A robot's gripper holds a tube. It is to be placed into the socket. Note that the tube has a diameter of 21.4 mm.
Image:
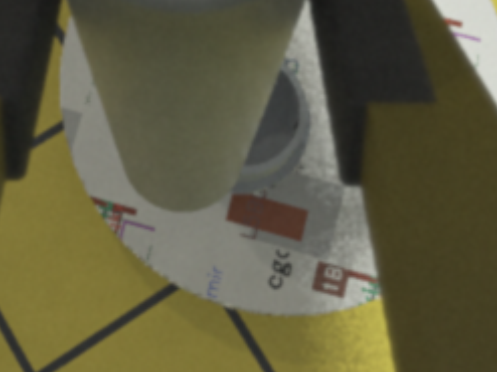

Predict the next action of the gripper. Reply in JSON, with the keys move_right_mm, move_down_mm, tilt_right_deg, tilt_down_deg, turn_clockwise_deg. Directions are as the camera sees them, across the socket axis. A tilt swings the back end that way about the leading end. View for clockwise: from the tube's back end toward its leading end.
{"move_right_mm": 12.1, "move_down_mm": -11.5, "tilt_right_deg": 0, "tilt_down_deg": 0, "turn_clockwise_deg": 0}
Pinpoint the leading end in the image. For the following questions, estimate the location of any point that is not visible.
(182, 149)
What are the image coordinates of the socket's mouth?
(244, 109)
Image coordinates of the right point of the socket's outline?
(300, 109)
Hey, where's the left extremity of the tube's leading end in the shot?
(120, 149)
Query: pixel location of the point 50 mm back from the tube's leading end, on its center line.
(183, 96)
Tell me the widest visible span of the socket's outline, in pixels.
113 px
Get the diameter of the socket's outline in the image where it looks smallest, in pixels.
110 px
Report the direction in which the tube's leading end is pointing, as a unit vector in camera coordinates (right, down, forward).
[0.00, 0.32, 0.95]
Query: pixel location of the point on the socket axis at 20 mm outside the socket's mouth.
(249, 90)
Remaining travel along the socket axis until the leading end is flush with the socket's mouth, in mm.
Hard to tell when looking along the axis: about 18 to 43 mm. A side view would settle it.
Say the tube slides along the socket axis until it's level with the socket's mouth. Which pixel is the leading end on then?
(182, 169)
